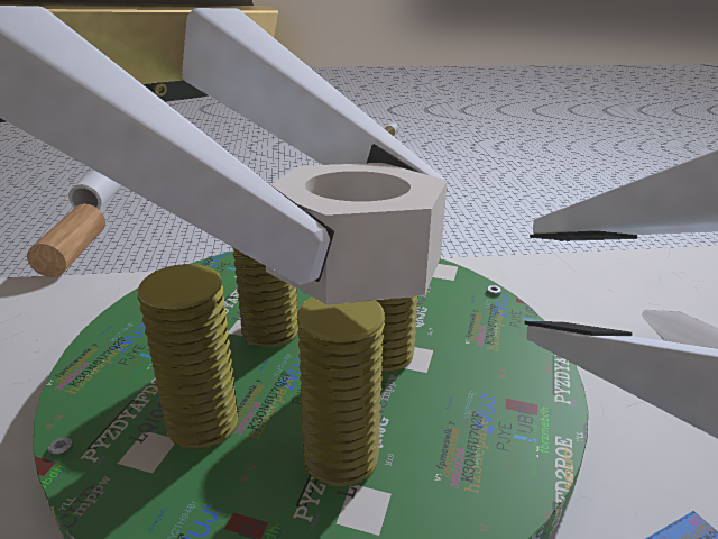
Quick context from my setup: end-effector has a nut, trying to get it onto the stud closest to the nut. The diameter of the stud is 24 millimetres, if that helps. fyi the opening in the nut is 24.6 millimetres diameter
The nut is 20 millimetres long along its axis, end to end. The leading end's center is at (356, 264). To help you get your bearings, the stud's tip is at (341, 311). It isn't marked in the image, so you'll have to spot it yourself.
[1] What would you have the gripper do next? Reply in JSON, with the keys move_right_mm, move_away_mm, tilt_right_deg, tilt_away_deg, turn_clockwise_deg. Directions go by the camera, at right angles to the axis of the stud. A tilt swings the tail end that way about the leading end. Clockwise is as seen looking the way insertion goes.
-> {"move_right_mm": -3.8, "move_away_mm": 2.5, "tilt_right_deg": 0, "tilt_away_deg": -5, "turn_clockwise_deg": 0}
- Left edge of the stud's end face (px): (300, 311)
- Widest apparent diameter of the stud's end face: 82 px
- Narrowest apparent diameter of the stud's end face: 46 px
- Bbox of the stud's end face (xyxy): [299, 290, 381, 336]
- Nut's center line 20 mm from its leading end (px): (357, 186)
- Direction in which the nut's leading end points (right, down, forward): [-0.02, 0.91, 0.42]
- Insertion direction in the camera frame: [-0.02, 0.87, 0.50]
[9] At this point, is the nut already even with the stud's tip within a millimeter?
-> No
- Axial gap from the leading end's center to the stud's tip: 16 mm
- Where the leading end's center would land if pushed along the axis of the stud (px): (355, 317)
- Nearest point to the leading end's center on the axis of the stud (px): (341, 259)
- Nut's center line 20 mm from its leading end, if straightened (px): (357, 189)
